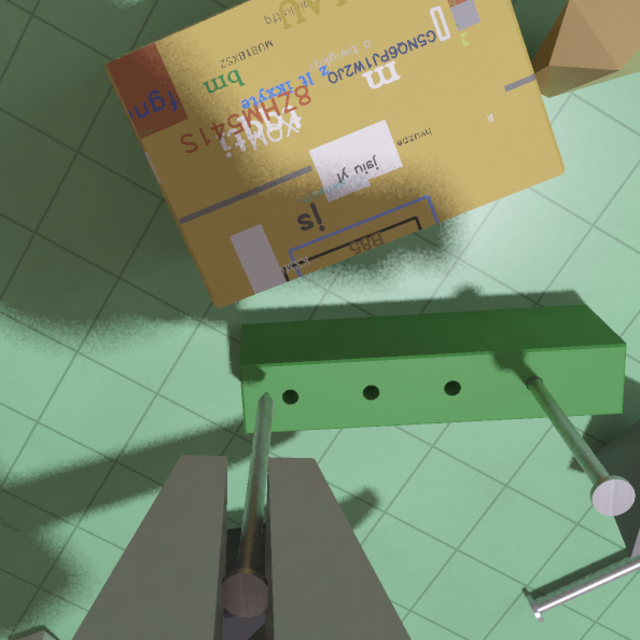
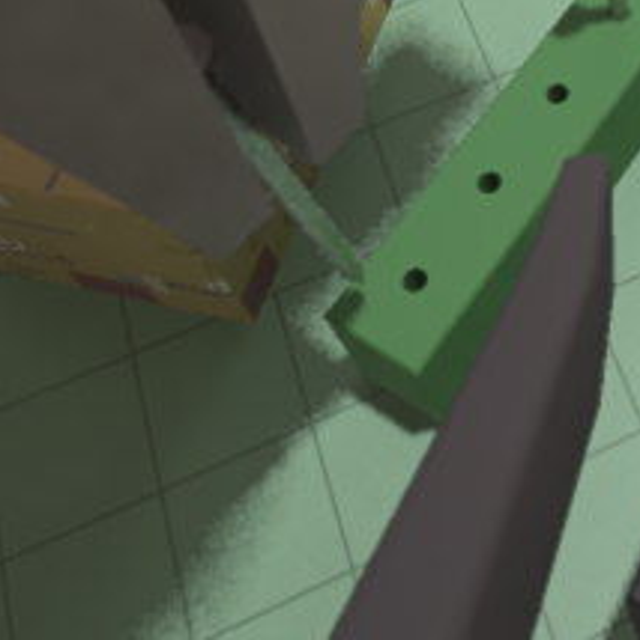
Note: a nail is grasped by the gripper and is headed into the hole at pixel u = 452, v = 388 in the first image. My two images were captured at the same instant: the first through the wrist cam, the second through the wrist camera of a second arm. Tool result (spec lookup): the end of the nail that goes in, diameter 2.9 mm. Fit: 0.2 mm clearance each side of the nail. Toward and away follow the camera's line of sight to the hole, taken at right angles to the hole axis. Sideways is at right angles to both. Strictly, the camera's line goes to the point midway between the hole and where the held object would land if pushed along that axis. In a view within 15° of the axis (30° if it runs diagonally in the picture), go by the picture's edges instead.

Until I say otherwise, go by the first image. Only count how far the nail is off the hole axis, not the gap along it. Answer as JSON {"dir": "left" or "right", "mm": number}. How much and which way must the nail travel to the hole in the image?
{"dir": "right", "mm": 34.6}
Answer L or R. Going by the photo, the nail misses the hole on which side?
L
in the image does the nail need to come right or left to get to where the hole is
right
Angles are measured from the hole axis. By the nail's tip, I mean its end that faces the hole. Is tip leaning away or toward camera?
away
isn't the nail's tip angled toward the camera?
no
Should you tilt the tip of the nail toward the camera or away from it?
toward
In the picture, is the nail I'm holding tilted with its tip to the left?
No
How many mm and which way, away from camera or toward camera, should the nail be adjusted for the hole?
10.3 mm away from the camera.
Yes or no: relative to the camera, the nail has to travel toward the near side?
No
